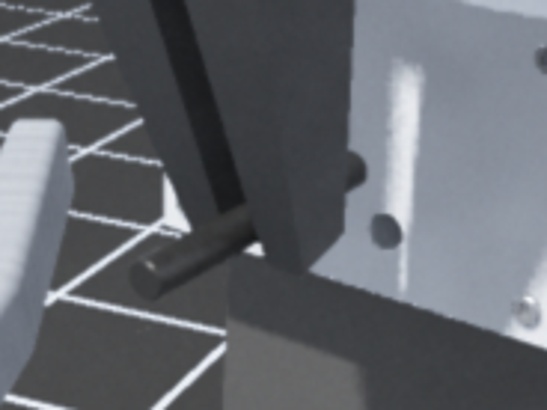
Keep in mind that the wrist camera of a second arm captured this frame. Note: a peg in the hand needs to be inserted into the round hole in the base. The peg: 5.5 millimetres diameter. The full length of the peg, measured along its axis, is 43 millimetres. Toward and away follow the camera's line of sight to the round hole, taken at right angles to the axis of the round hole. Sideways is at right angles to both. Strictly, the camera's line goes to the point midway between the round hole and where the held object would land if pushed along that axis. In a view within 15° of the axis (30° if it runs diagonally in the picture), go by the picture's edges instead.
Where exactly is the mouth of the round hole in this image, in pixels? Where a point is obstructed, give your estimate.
(385, 232)
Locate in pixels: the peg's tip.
(353, 167)
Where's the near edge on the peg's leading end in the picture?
(366, 161)
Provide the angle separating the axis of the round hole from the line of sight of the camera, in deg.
37
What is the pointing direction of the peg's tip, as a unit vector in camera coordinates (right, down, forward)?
[0.57, -0.25, 0.78]
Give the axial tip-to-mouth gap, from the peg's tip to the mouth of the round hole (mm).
10
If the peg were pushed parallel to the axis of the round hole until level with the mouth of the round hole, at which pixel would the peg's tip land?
(389, 151)
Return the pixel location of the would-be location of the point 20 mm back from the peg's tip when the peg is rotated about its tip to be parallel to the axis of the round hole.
(270, 206)
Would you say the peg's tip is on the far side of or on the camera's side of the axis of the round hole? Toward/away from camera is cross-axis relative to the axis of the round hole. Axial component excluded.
Camera's side
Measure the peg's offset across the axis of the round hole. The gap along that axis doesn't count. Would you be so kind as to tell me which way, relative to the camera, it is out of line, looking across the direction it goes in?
Toward the camera
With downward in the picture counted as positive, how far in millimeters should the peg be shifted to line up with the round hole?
+11 mm
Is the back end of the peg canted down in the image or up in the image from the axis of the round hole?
Down
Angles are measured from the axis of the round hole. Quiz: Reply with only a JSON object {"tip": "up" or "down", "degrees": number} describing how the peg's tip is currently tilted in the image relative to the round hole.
{"tip": "up", "degrees": 2}
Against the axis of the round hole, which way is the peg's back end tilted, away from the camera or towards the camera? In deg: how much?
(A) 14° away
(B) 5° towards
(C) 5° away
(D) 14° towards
C
